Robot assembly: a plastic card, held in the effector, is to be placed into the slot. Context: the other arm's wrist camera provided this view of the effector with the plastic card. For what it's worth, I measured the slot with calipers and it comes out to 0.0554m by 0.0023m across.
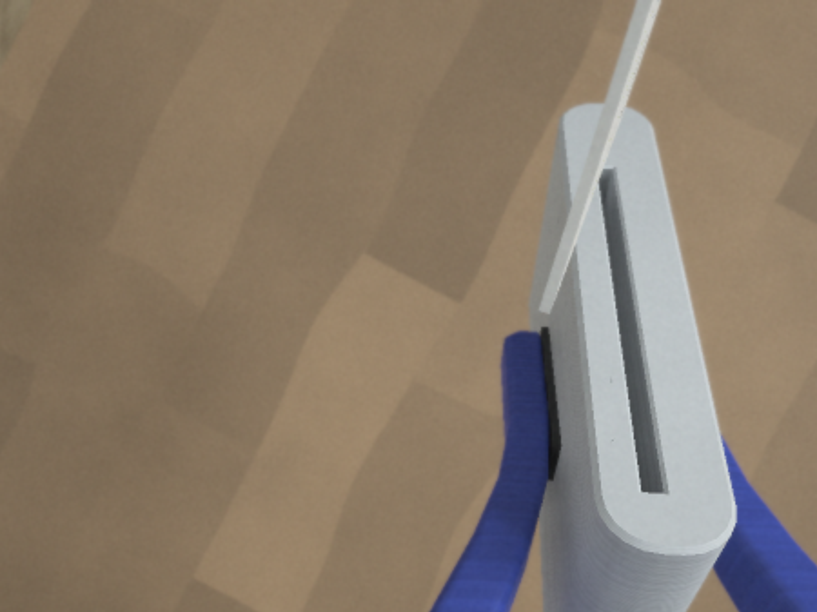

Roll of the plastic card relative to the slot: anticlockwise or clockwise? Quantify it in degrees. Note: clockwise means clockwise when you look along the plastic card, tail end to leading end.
Clockwise, 16°
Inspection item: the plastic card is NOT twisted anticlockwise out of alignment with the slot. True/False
True
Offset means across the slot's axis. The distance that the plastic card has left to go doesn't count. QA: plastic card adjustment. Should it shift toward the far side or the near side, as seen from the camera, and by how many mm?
Far side, 5.2 mm
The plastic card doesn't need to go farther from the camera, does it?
Yes, it does.
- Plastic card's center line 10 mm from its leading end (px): [623, 91]
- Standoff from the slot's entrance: 17.9 mm
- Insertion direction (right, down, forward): [-0.02, 0.62, 0.79]
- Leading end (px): [590, 190]
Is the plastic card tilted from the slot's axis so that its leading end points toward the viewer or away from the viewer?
Toward
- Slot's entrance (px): [625, 301]
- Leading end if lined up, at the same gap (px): [661, 173]
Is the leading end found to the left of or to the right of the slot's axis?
Left
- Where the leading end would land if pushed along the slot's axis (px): [563, 318]
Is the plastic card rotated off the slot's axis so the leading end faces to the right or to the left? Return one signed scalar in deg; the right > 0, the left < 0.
-5
